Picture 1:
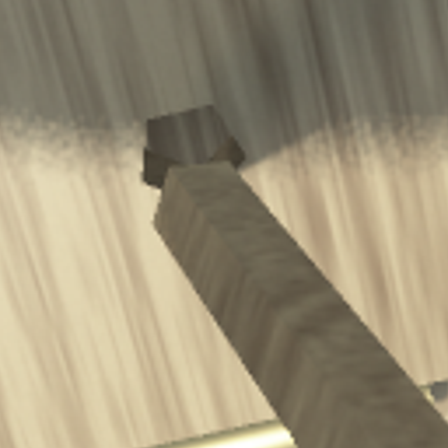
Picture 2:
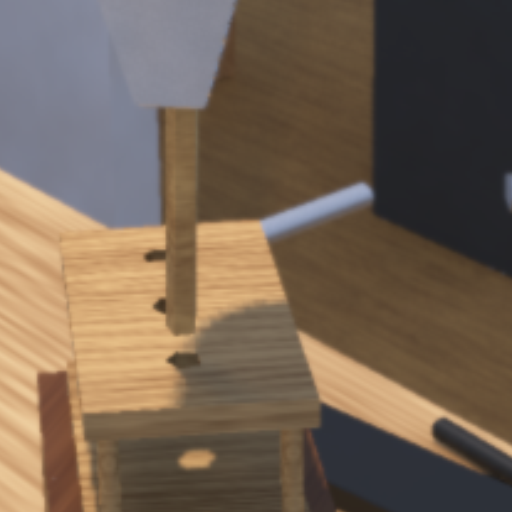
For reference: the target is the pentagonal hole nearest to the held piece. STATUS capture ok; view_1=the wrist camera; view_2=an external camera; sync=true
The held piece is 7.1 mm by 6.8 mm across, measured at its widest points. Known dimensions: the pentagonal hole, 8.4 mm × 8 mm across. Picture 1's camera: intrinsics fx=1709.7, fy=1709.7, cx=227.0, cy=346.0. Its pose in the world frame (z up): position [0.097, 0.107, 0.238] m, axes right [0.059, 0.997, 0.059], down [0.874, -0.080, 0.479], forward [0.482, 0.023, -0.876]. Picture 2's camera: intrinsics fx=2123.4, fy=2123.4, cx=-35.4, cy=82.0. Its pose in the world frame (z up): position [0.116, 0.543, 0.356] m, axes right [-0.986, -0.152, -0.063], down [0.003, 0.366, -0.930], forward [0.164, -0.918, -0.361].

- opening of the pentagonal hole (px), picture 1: (190, 154)
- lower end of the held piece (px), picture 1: (199, 204)
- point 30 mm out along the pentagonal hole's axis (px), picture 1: (209, 341)
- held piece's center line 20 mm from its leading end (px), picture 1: (281, 314)
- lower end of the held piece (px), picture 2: (181, 326)
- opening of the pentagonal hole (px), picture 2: (183, 359)
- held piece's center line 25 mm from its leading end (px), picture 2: (182, 240)
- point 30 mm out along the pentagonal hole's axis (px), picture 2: (180, 242)
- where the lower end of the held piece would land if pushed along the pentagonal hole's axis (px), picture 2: (182, 360)
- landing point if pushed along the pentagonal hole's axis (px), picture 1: (194, 157)
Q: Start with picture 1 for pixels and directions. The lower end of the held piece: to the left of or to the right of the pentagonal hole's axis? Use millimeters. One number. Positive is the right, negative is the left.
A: 0
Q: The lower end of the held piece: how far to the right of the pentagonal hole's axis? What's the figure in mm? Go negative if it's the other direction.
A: 0
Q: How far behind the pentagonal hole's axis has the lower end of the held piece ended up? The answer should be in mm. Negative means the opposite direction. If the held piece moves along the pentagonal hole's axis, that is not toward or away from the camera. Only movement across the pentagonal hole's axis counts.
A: 0
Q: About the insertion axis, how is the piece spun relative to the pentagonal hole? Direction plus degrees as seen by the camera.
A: CW 13°
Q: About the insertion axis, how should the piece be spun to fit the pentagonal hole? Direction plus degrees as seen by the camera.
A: CCW 13°
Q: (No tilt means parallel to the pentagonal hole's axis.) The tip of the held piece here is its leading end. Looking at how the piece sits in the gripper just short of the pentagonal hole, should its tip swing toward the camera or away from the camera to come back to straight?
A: Its tip should swing 2° toward the camera.
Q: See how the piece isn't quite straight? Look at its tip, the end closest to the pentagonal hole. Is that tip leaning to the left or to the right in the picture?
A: Left
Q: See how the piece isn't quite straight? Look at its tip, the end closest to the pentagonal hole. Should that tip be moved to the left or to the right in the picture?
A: Right
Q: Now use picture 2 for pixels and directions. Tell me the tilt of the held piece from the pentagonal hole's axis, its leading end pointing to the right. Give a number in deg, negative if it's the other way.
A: -2
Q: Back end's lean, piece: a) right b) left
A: a
